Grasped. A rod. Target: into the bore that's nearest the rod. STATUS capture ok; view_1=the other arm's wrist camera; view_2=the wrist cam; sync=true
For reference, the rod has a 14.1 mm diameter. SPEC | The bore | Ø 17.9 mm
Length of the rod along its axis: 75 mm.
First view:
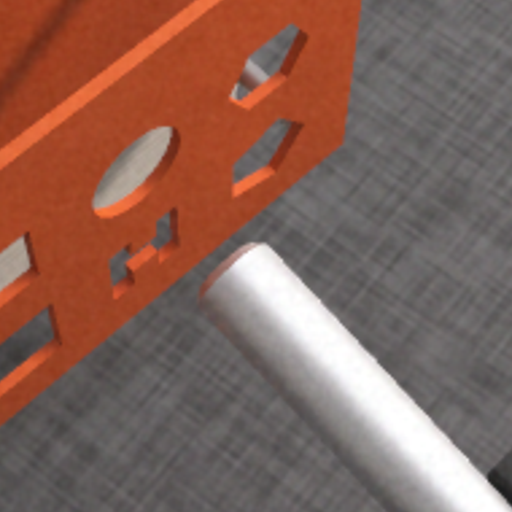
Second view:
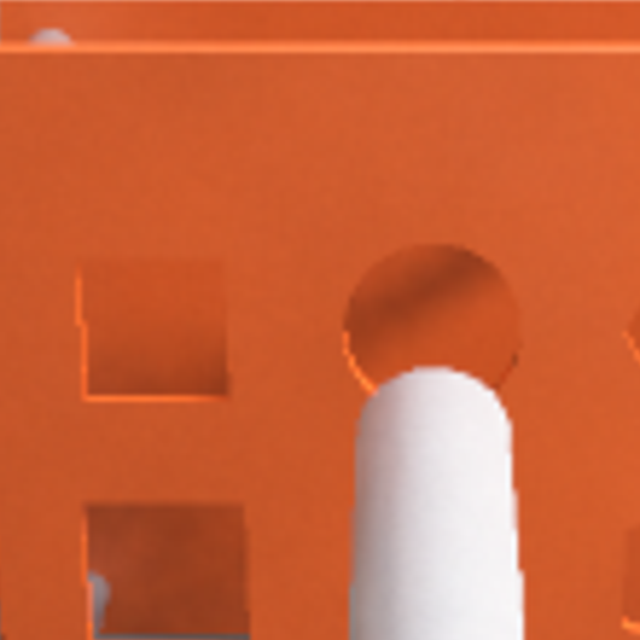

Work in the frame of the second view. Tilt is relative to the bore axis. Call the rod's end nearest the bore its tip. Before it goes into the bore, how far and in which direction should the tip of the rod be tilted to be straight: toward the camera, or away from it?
10° away from the camera
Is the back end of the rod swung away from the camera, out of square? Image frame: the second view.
Yes
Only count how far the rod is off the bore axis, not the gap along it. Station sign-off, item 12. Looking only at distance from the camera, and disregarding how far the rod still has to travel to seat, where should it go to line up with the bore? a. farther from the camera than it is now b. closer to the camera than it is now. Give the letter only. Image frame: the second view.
b
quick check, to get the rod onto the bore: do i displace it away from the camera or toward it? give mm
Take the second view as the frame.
toward the camera, 3 mm
